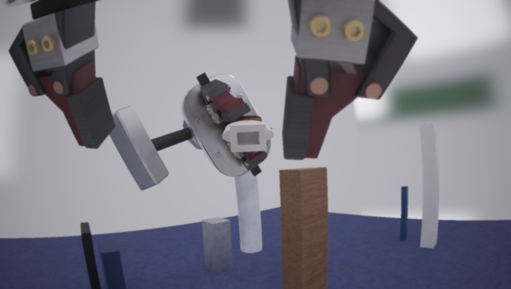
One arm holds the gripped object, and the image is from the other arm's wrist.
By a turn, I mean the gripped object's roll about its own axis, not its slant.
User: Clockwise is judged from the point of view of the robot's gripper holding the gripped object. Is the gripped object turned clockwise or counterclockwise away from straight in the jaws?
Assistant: Counterclockwise
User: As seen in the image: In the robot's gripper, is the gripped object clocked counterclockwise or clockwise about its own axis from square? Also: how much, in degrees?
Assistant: 27.0° clockwise
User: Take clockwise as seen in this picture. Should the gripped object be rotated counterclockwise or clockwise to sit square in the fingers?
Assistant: Counterclockwise
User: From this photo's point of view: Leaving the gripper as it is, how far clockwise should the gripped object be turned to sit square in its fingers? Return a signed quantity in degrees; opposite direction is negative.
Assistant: -27.0
